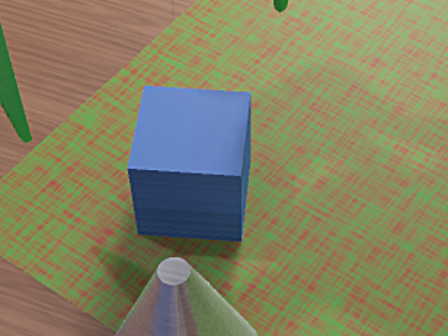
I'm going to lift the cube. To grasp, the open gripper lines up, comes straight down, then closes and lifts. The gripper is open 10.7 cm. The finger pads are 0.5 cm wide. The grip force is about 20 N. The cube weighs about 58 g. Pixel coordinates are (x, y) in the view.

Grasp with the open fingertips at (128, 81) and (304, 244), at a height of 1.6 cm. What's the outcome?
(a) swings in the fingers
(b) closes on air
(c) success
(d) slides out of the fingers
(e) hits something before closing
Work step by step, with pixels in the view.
Way in: clear.
The fingers overlap it by 2.4 cm from their tips.
They meet a corner or a slope.
That's too steep for friction to hold.
Answer: d
